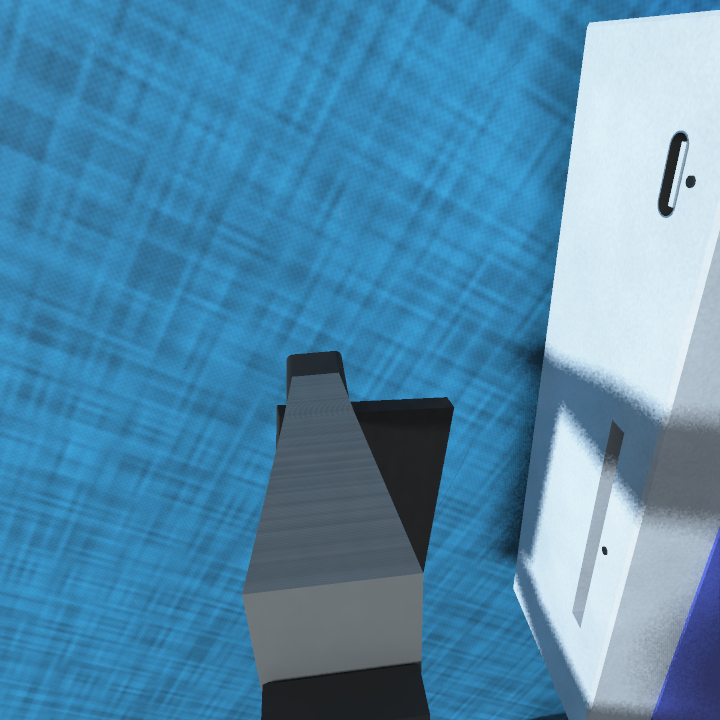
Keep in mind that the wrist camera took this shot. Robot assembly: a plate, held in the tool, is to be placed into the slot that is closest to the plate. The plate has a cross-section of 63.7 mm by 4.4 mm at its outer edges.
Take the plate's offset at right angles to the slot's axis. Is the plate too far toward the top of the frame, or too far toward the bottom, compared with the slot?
Too far toward the top
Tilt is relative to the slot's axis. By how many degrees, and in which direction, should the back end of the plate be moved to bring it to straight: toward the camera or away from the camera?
9°, away from the camera
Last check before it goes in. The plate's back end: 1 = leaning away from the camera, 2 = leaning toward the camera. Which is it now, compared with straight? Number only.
2
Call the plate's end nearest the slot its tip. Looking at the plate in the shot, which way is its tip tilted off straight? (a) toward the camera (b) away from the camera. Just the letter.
b
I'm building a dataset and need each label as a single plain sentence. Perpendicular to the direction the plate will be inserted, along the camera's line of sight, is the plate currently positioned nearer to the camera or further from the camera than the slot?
It is positioned further from the camera.
